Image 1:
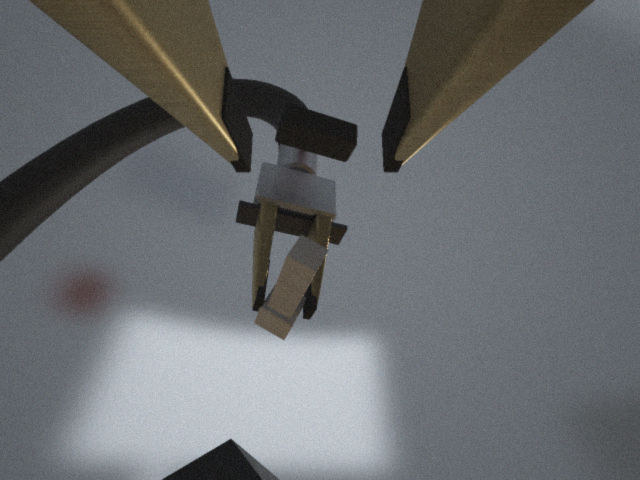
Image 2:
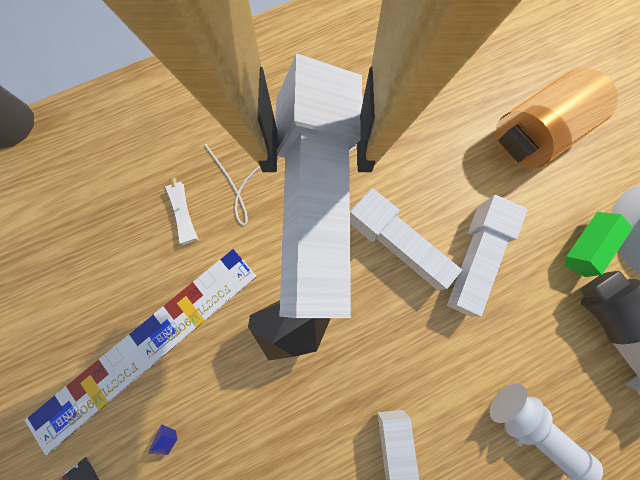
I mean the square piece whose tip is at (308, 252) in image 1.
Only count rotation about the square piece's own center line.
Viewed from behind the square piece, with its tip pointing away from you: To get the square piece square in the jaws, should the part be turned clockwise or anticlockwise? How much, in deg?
Clockwise, 23°
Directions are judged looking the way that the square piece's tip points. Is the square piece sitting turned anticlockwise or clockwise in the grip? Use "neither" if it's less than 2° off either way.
Anticlockwise
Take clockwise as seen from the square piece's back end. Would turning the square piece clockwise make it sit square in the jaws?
Yes
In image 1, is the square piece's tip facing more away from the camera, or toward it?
Toward
